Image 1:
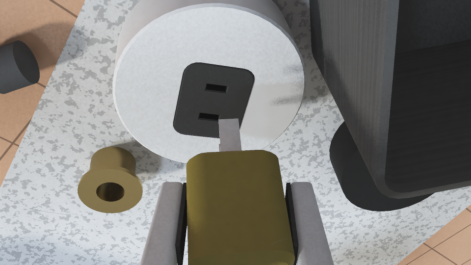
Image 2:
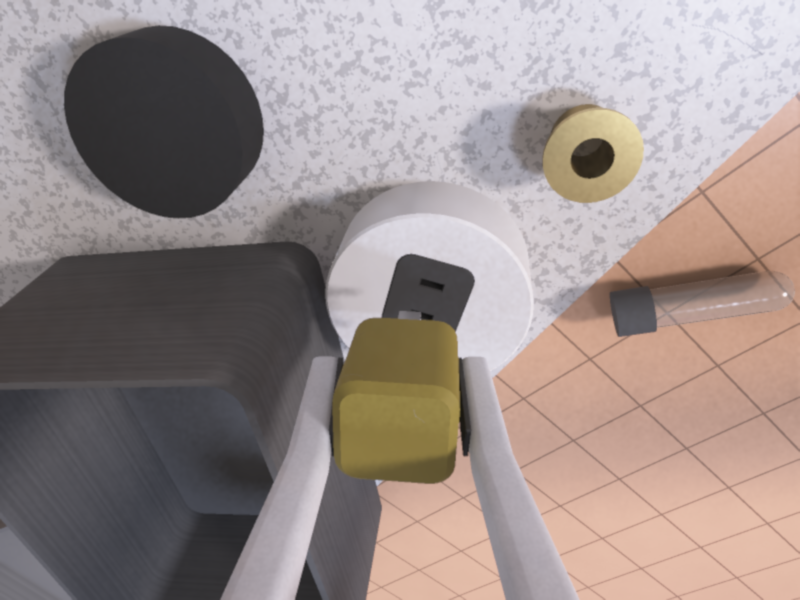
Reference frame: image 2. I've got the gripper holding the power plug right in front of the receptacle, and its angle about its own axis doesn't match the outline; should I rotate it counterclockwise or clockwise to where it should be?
Rotate it 14° clockwise.
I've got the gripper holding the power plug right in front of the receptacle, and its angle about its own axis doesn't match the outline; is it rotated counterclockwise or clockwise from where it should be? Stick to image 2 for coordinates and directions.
It's rotated 14° counterclockwise from where it should be.
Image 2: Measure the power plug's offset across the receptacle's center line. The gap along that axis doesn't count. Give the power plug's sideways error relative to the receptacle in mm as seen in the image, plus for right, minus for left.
-3 mm
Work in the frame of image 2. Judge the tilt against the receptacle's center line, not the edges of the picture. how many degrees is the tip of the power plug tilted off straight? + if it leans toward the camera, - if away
-11°
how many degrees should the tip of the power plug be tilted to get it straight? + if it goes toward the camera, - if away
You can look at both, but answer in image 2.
+11°
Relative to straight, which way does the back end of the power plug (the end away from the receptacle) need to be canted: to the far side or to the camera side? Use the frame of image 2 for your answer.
Far side
